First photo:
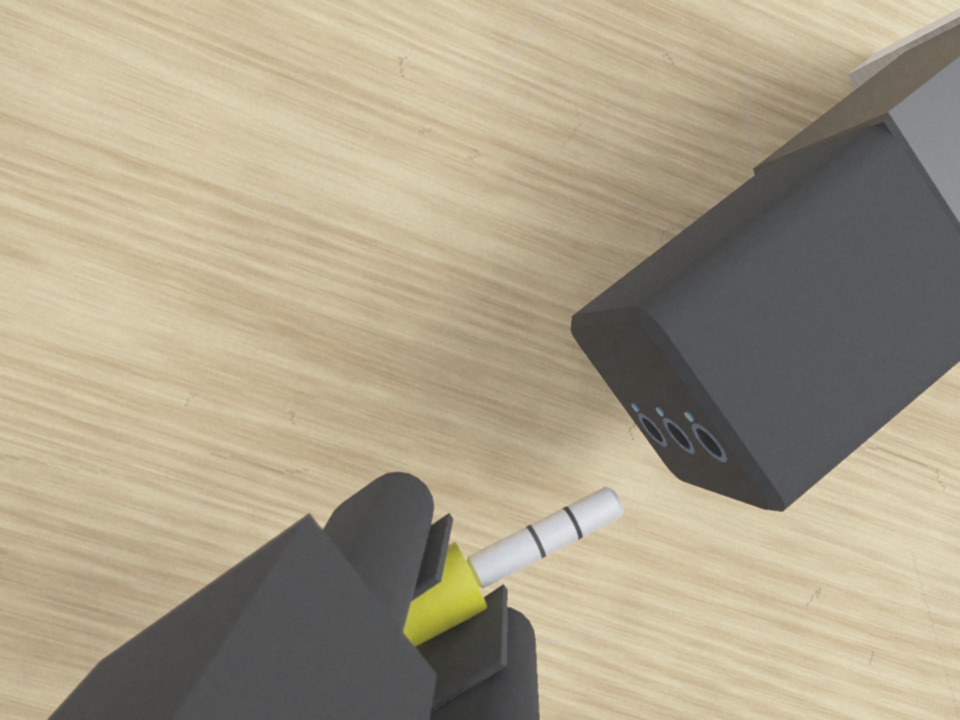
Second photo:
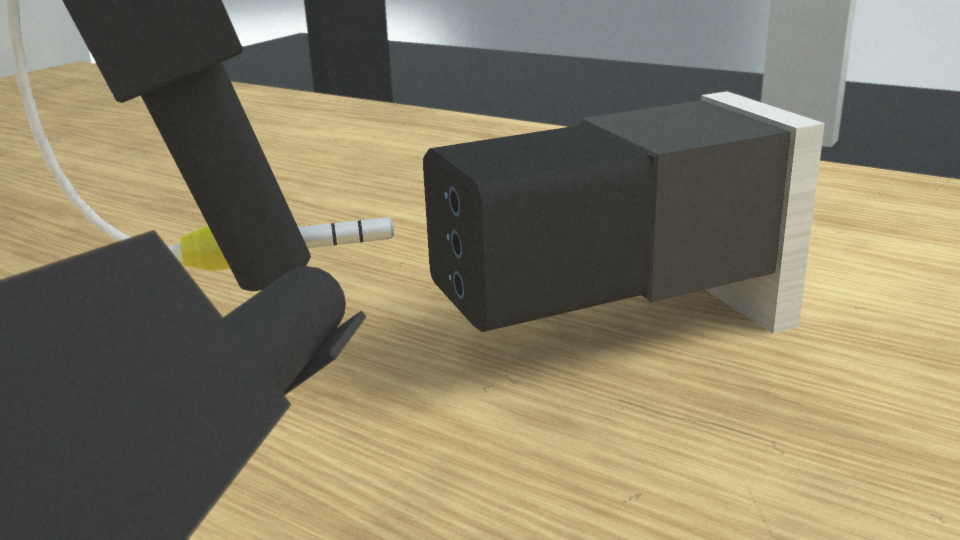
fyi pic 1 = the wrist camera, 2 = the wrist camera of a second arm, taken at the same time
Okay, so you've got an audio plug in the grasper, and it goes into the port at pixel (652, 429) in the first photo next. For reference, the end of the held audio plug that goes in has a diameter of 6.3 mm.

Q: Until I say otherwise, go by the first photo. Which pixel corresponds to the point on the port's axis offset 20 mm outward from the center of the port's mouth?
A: (579, 488)
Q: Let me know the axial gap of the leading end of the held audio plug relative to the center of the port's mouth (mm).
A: 19.0 mm
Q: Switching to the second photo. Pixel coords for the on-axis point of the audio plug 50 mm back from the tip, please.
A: (215, 247)
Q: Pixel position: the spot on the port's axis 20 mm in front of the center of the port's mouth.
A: (396, 297)
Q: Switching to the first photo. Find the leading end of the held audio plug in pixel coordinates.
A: (617, 499)
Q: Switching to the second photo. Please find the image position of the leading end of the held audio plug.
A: (393, 227)
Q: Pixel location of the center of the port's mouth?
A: (458, 284)
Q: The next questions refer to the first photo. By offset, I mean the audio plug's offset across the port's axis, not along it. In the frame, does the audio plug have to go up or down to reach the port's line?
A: It has to go up in the frame.
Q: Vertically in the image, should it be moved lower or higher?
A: Higher
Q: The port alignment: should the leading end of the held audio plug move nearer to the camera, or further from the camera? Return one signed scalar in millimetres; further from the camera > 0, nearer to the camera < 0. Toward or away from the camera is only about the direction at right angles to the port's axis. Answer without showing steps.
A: 21.2
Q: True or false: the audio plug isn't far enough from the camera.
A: True
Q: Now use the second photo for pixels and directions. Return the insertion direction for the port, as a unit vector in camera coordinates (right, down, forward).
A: [0.92, -0.19, 0.34]
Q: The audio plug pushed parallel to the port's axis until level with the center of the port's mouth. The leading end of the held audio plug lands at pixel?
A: (454, 216)
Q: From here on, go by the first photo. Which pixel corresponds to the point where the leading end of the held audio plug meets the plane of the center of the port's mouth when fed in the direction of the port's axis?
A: (694, 436)
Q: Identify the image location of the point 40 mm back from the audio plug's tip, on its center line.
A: (420, 600)
